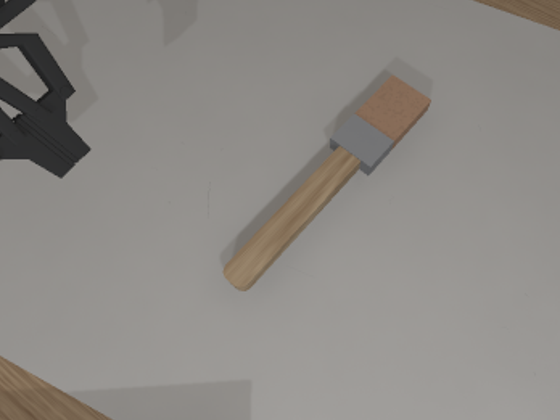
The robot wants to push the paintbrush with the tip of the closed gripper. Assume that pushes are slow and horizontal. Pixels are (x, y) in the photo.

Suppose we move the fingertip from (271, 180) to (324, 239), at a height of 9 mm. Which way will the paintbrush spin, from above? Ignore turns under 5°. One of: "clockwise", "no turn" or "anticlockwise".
anticlockwise
